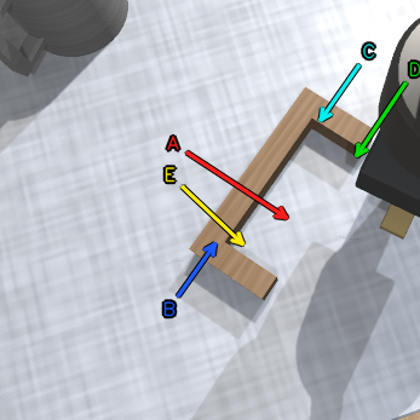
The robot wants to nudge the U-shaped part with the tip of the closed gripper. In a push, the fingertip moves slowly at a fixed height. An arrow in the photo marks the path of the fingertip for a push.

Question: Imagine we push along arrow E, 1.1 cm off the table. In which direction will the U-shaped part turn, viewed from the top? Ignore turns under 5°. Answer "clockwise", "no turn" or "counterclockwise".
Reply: counterclockwise
